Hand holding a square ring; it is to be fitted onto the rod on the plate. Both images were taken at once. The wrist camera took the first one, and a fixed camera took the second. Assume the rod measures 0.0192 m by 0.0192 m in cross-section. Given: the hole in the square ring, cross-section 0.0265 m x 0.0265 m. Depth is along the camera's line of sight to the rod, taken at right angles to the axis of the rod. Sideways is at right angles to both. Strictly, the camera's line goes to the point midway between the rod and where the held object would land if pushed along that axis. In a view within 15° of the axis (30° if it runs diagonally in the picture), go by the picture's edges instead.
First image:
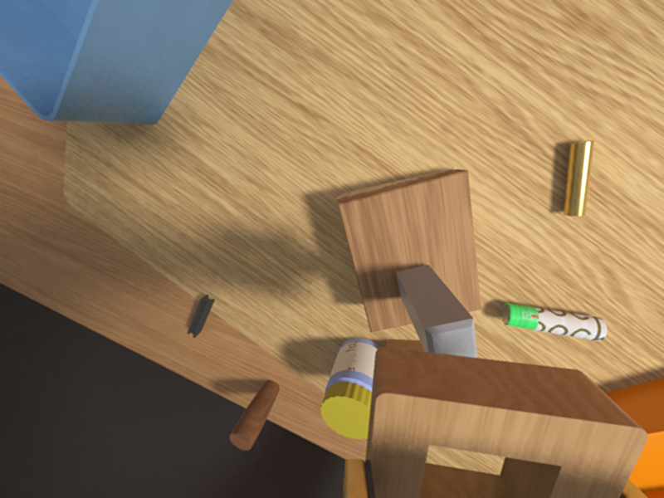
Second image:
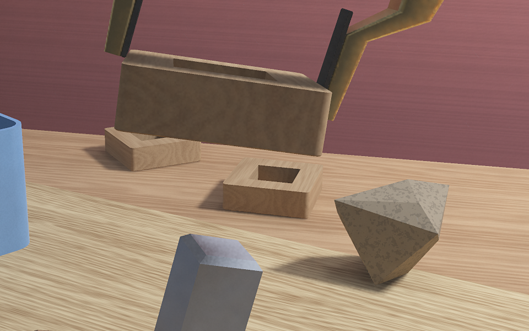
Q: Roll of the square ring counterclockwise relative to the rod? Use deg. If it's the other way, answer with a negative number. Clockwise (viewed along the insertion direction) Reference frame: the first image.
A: -16.6
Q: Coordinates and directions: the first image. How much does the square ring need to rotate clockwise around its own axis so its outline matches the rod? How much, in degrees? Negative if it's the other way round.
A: -16.6
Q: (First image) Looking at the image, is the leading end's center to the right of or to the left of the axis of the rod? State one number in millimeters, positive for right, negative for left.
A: -11.4
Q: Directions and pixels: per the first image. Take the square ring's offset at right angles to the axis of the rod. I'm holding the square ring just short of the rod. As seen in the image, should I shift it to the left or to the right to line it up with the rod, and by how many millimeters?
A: To the right, 11.4 mm
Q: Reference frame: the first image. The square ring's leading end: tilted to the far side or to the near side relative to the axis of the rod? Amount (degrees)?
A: Far side, 6.2°
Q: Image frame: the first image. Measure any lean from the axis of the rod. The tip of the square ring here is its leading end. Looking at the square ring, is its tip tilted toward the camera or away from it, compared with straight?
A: away
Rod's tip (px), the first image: [453, 346]
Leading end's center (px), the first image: [459, 433]
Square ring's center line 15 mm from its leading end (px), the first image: [480, 493]
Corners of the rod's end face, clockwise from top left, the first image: [431, 334], [471, 326], [474, 357], [437, 364]
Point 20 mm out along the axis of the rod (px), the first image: [478, 387]
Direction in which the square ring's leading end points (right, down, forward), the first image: [0.14, -0.27, 0.95]
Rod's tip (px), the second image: [222, 247]
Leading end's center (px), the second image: [214, 127]
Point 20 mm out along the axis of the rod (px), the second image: [241, 181]
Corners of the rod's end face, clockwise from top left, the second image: [190, 233], [237, 240], [256, 261], [206, 254]
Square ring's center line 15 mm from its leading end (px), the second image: [222, 72]
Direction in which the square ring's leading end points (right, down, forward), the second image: [-0.15, 0.97, 0.19]
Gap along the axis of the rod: 33.5 mm
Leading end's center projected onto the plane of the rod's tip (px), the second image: [183, 241]
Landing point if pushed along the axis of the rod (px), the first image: [423, 351]
